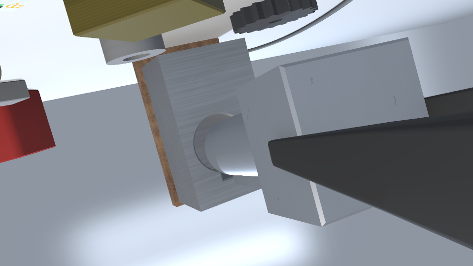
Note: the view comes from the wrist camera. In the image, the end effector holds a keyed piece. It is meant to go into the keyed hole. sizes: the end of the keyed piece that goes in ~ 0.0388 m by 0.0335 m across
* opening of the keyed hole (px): (221, 142)
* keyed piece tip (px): (231, 146)
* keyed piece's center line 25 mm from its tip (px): (246, 144)
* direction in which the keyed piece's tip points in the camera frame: [-0.33, 0.08, 0.94]
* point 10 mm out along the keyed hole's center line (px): (228, 142)
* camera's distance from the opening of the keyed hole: 25.8 cm
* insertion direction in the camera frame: [-0.42, 0.02, 0.91]
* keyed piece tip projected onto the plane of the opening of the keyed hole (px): (223, 146)

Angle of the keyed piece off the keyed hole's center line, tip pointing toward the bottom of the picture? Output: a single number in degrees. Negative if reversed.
+3

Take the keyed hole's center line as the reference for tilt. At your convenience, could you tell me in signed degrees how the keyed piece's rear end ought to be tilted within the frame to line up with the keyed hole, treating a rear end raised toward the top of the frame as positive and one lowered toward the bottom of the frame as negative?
-3°

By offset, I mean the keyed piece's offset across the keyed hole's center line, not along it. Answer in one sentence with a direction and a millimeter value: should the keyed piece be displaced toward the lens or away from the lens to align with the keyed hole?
It should be displaced 1.0 mm toward the lens.

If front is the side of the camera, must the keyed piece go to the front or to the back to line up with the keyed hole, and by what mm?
To the front, 1.0 mm.

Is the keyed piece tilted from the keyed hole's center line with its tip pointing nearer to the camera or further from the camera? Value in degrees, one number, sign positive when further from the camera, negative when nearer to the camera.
+6

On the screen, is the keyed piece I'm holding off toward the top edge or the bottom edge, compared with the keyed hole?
bottom
